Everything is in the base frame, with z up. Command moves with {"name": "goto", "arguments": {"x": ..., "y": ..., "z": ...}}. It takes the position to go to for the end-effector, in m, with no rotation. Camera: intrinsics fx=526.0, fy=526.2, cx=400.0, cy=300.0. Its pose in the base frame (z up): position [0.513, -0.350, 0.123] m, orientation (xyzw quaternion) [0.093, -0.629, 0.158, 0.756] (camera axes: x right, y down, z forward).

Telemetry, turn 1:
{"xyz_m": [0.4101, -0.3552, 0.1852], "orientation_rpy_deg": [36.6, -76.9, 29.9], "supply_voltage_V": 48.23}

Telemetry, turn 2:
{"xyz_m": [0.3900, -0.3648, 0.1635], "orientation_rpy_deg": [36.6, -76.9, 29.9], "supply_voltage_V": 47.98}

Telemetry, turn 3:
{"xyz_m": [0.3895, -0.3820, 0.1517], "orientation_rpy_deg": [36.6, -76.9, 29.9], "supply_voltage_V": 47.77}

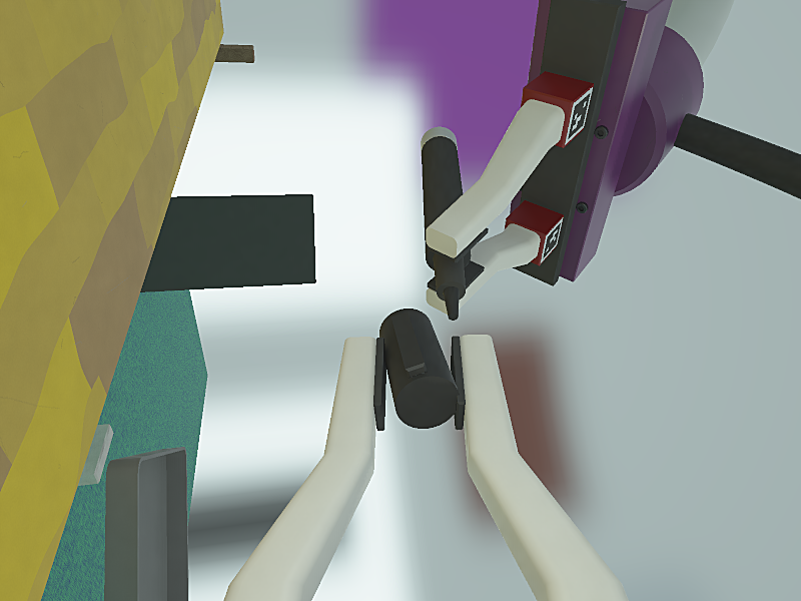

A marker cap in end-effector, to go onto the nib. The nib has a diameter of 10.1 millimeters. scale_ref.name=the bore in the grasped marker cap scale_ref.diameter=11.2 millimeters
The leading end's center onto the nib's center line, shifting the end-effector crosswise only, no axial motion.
{"name": "goto", "arguments": {"x": 0.3828, "y": -0.3762, "z": 0.1666}}
